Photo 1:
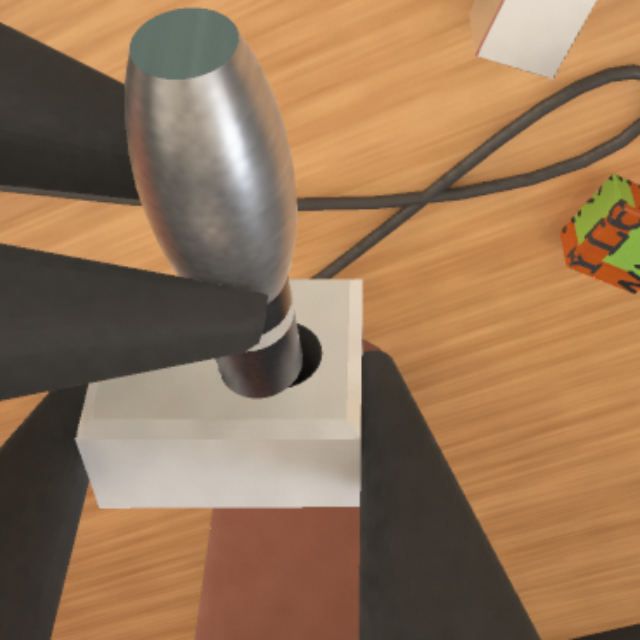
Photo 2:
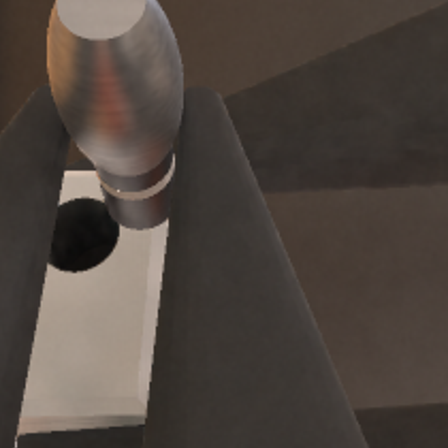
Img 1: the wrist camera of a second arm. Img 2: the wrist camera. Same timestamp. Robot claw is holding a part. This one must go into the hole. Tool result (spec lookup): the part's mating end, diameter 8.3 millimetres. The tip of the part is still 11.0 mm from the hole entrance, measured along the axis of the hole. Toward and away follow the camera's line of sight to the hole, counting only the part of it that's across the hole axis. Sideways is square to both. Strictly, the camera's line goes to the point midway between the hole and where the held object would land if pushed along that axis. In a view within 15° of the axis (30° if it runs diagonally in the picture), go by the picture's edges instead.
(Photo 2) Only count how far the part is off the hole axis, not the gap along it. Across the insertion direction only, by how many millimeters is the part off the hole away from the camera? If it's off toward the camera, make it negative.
-5 mm
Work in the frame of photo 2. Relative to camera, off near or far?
Near
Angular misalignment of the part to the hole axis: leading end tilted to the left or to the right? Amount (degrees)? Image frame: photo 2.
3.6 deg left
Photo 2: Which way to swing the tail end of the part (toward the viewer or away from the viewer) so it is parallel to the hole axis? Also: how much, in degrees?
5.3 deg away
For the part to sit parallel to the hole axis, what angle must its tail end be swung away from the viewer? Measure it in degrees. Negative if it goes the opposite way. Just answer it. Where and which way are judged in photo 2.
+5.3
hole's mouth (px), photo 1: (279, 354)
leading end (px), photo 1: (261, 363)
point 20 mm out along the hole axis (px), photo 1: (268, 231)
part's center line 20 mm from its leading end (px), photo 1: (231, 239)
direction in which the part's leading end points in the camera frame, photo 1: [0.01, 0.64, 0.77]
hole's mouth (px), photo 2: (79, 234)
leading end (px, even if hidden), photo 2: (142, 196)
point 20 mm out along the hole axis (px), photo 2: (38, 156)
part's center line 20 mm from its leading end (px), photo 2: (125, 117)
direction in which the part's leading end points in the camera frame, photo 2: [-0.06, 0.53, 0.85]
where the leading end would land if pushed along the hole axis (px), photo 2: (158, 237)
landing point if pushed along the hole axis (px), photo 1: (268, 426)
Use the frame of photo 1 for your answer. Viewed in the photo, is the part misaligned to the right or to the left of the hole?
Left
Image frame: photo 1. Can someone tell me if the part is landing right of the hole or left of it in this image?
It's landing left of it.
